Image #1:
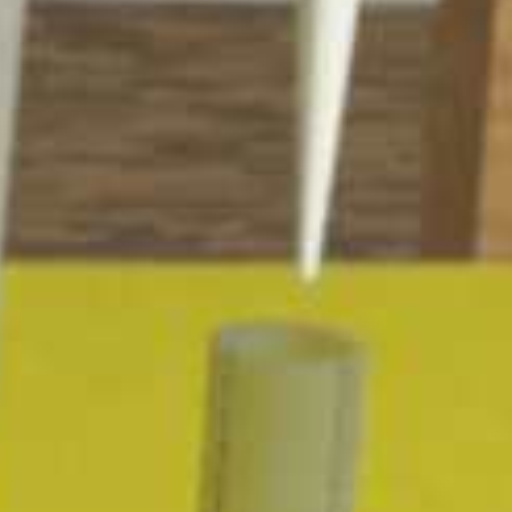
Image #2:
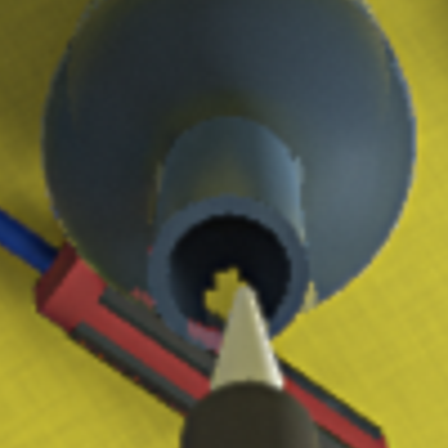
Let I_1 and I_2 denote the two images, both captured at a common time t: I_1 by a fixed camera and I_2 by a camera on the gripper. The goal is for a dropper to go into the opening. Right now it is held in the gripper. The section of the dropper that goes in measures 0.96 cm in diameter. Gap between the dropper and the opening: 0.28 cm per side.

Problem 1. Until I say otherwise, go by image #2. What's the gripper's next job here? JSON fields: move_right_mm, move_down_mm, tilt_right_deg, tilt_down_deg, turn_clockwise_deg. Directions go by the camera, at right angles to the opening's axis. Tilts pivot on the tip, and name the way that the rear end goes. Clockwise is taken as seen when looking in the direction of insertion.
{"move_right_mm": -1.8, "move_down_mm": -0.1, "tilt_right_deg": 0, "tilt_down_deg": 0, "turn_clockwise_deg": 0}
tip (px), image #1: (305,274)
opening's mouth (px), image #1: (287,342)
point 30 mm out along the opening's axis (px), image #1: (304,118)
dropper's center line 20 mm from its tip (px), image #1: (316,124)
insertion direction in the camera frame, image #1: [-0.04, 0.96, 0.28]
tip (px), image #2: (243,295)
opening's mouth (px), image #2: (228,274)
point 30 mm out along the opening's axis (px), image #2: (229,344)
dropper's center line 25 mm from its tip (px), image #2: (245,356)
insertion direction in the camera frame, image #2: [-0.02, -0.19, 0.98]
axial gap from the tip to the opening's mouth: 9.6 mm
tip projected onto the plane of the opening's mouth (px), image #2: (243,274)
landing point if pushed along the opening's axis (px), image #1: (300,344)
